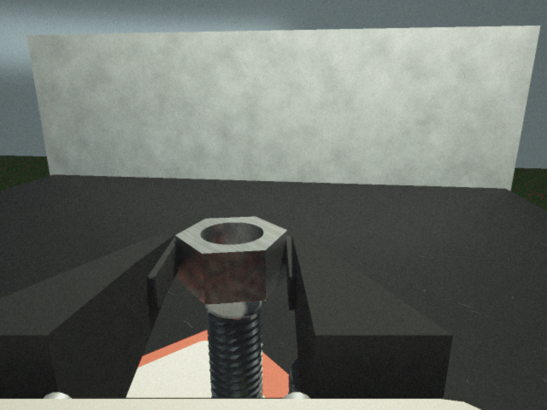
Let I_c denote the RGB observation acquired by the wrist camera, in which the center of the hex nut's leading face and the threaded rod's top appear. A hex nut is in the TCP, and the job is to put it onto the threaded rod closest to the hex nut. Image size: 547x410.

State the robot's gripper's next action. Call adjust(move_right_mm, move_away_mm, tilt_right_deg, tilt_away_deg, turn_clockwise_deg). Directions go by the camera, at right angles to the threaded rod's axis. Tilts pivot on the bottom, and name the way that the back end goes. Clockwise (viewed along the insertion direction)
adjust(0.0, -0.1, 0, 0, 0)
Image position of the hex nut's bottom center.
(233, 278)
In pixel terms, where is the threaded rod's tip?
(234, 301)
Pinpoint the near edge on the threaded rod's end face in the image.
(234, 316)
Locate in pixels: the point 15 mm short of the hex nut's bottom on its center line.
(232, 238)
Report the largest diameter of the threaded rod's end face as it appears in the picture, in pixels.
52 px
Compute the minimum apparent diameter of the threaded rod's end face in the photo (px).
27 px
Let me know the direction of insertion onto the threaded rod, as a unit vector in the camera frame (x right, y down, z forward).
[0.00, 0.96, 0.28]
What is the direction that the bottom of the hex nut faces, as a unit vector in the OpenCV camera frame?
[0.00, 0.96, 0.28]
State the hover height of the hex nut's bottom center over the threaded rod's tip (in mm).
8.8 mm
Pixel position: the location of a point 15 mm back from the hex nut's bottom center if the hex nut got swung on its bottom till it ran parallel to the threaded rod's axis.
(232, 238)
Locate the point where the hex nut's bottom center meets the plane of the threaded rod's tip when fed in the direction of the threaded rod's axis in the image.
(234, 301)
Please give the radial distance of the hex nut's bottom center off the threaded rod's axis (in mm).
0.1 mm
